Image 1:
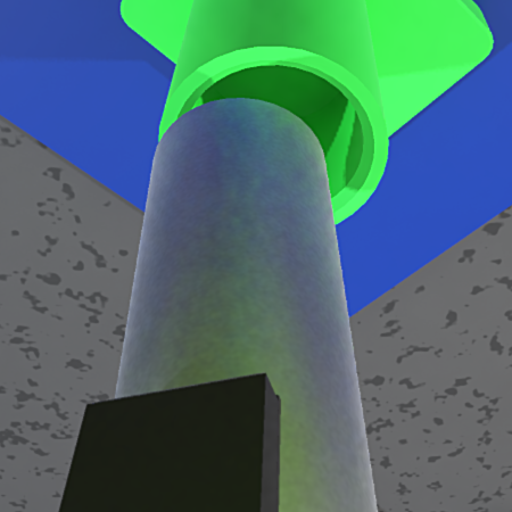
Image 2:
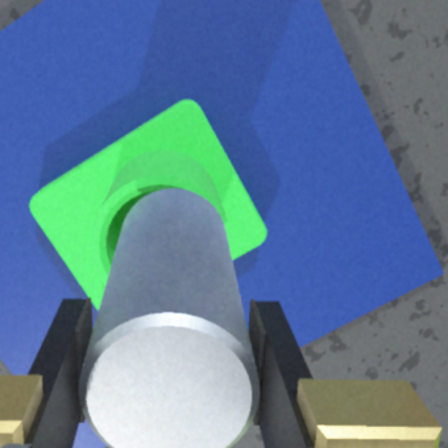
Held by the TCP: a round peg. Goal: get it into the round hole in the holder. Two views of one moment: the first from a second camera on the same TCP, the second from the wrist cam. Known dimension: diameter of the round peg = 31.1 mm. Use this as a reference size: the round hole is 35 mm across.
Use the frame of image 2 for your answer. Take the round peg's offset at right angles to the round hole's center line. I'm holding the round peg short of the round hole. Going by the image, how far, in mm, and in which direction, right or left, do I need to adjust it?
3.8 mm, left
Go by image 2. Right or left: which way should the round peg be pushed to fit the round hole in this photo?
It should be pushed to the left.
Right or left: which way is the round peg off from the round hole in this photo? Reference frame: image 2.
It's off to the right.
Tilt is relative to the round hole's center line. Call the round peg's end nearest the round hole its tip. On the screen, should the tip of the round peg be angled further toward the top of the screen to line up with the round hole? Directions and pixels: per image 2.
No
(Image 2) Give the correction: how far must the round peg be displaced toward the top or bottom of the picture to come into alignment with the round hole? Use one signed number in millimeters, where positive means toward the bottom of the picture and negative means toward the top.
+5.0 mm
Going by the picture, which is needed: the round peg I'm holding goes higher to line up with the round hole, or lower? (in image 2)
lower
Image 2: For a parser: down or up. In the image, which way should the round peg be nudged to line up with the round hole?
down
